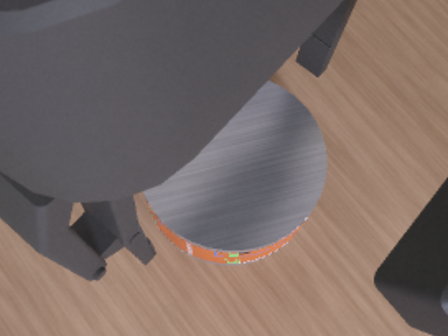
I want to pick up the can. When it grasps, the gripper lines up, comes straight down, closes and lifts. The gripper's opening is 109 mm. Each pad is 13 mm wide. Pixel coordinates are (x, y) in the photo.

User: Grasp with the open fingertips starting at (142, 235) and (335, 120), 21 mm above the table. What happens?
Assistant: It's held firmly, and lifts cleanly.
